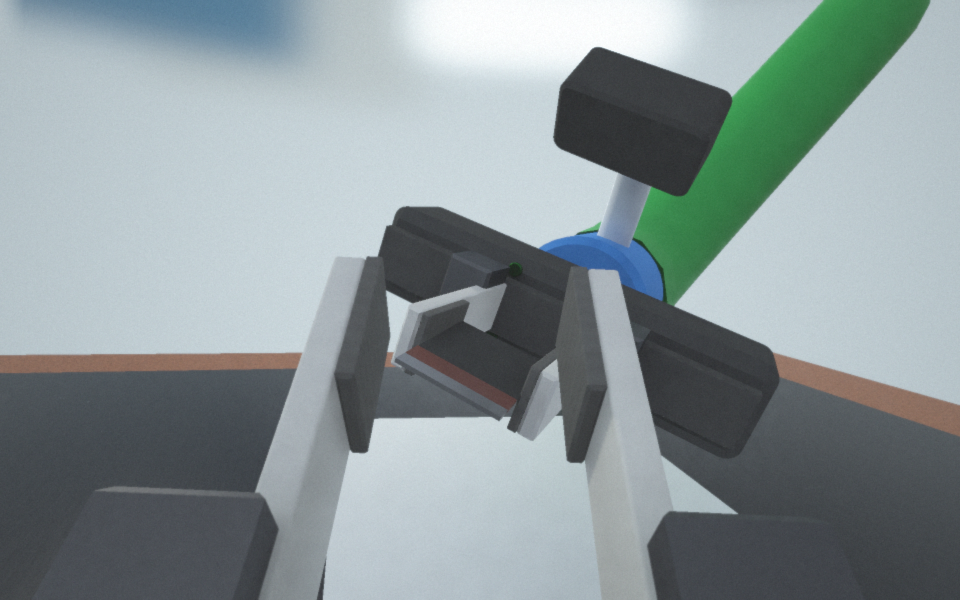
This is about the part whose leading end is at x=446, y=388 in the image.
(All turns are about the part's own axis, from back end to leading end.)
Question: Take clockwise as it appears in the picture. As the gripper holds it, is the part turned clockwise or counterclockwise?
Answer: Clockwise
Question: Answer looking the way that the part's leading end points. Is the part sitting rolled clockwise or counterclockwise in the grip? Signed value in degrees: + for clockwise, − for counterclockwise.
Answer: -2
